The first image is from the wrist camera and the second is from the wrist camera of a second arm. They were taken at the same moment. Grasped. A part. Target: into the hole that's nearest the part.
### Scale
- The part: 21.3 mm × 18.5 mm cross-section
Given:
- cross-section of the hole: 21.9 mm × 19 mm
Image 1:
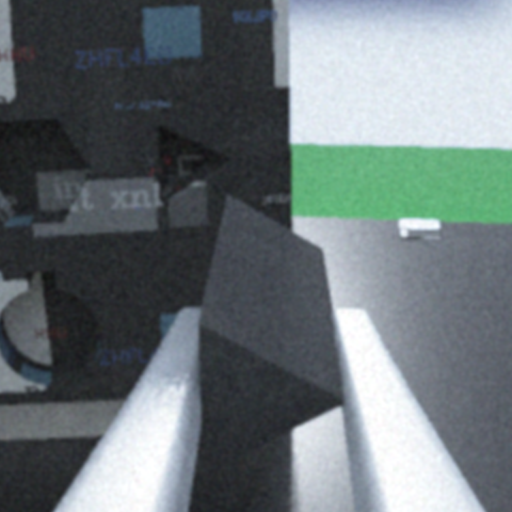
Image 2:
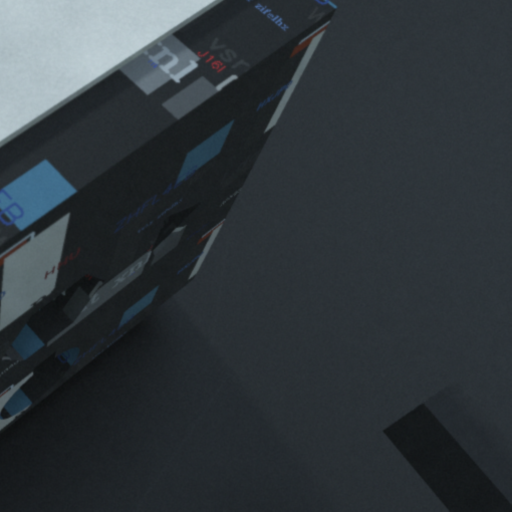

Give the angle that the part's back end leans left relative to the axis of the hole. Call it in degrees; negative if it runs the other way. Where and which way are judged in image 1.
+8

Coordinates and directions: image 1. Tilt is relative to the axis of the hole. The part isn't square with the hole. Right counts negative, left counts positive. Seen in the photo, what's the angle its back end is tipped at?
8°

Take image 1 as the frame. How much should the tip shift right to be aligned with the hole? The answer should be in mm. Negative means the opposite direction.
-12.9

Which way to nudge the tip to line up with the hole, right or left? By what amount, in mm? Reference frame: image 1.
left, 12.9 mm

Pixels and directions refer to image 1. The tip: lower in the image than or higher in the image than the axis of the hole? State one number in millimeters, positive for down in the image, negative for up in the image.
+1.5

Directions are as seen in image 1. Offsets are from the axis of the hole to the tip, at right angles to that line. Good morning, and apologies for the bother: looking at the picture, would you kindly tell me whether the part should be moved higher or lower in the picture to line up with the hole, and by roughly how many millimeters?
Higher, by 1.5 mm

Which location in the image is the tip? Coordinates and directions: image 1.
(259, 247)

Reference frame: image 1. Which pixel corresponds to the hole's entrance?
(183, 164)

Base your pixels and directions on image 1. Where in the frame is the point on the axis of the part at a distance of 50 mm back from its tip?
(252, 358)

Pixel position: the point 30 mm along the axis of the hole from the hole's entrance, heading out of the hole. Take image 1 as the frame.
(186, 190)

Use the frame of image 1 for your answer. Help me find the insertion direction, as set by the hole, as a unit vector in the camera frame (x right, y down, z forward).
[-0.12, -0.27, 0.96]

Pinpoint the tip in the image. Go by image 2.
(419, 404)

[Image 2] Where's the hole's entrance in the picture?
(175, 226)

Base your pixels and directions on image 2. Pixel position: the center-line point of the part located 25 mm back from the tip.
(499, 495)

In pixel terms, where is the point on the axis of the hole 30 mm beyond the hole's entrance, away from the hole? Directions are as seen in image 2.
(259, 308)

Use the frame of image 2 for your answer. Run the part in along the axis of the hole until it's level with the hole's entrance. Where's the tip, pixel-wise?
(207, 204)

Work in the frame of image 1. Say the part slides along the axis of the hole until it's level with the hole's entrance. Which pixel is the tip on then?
(230, 168)

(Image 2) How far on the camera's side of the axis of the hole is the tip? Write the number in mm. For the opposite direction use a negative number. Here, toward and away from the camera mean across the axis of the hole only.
-8.1

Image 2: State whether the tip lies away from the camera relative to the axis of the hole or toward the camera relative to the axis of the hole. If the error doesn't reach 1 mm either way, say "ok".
away

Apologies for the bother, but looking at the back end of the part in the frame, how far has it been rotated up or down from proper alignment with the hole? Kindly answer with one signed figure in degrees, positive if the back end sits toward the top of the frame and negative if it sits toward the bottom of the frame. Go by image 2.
-6°

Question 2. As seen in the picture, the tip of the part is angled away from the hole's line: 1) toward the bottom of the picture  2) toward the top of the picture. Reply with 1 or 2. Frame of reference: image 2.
2
